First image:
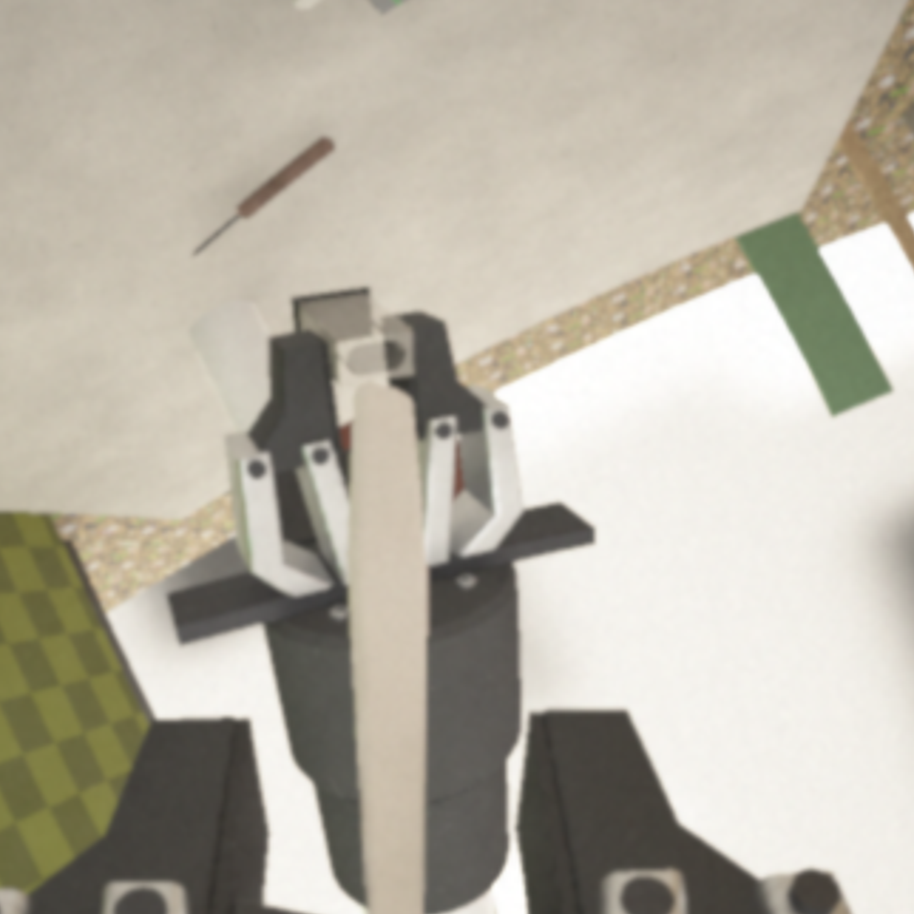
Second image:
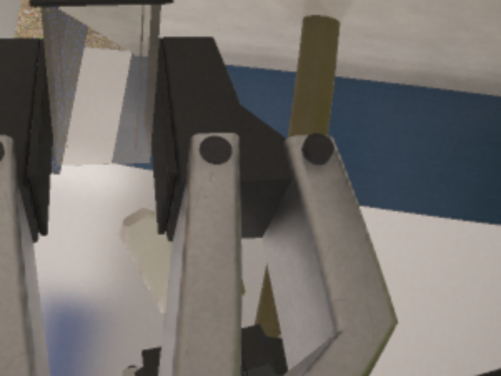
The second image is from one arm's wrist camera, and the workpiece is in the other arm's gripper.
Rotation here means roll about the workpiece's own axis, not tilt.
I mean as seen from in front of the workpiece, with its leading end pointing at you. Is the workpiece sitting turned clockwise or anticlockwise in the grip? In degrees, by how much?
22° anticlockwise
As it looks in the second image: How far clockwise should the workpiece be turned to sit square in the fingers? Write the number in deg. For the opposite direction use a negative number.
22
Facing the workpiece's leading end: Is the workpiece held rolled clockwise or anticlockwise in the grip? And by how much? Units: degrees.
22° anticlockwise
